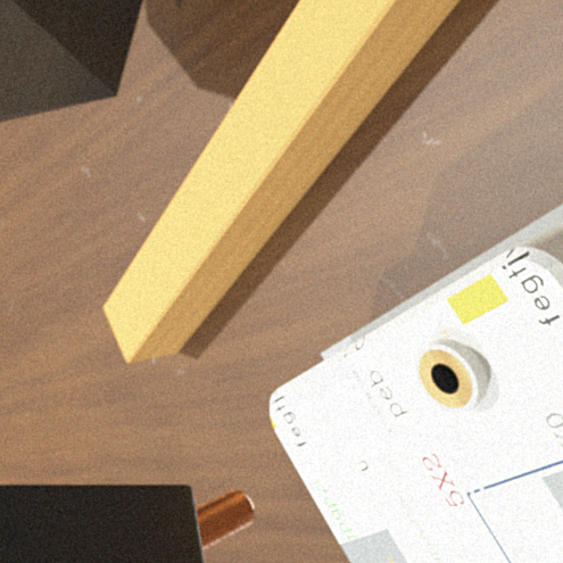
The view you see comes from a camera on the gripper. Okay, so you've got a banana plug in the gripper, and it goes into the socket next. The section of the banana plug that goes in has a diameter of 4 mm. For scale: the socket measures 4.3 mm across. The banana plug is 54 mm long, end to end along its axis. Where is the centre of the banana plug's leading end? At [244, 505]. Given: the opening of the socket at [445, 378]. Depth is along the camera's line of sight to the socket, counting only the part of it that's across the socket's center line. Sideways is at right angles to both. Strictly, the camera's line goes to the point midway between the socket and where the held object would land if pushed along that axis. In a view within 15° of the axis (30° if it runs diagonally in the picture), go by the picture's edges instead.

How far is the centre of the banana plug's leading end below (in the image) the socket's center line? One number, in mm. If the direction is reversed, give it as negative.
0.9
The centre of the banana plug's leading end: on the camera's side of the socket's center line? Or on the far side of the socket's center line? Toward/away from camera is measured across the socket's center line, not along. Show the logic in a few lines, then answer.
Tip at [244, 505], socket at [445, 378]
Gap along the axis ≈ 38.0 mm
Pushed straight in, it lands at [459, 379]
Its miss has a component of 11.7 px towards the camera
Scale that way ≈ 5.68 px/mm
Offset = 11.7 / 5.68 = 2.1 mm
Final answer: camera's side
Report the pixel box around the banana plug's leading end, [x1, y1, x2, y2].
[235, 492, 254, 517]
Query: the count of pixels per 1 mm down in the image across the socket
8.2
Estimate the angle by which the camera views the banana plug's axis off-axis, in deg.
54°
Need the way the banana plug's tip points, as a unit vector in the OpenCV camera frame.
[0.82, -0.20, 0.53]
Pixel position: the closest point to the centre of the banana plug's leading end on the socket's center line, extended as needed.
[231, 502]
